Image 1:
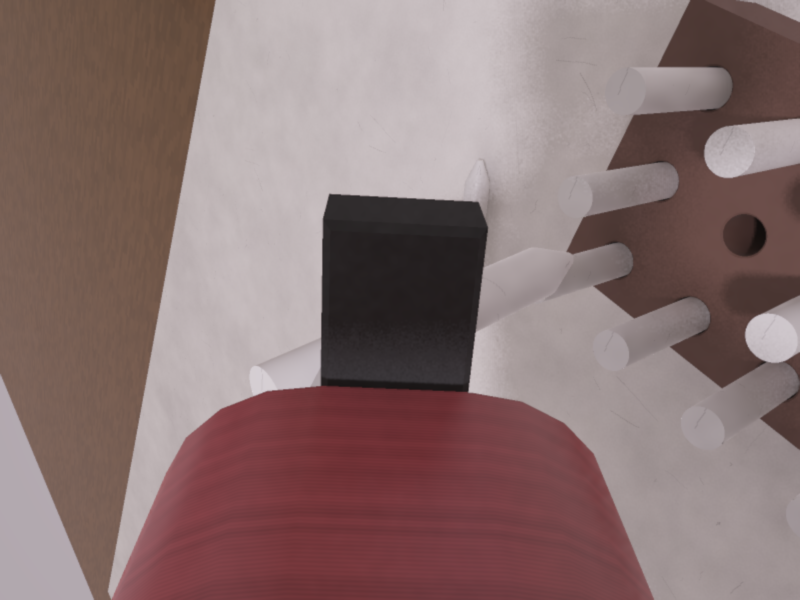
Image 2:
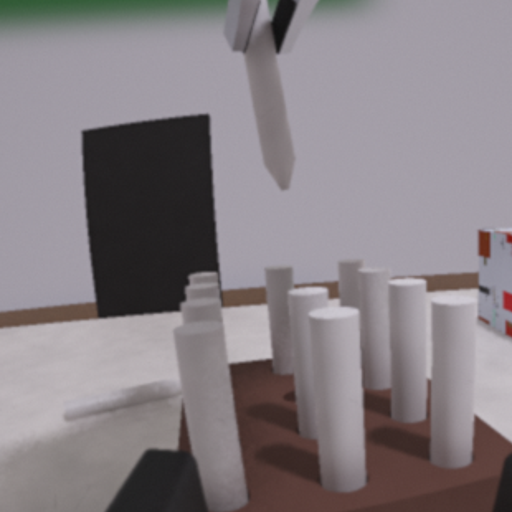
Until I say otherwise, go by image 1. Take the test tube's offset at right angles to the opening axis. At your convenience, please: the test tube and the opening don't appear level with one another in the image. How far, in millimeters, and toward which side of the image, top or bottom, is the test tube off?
Toward the top, 8.2 mm

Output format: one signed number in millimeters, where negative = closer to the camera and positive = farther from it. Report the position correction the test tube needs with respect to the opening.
-5.0

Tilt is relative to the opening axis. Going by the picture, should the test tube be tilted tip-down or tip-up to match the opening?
tip-down

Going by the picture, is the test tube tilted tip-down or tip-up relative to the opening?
tip-up

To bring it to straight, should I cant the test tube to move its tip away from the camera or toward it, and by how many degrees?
Tip away from the camera, 5°

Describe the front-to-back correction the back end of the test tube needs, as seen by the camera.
Leaning toward the camera

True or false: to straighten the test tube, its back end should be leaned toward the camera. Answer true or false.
true
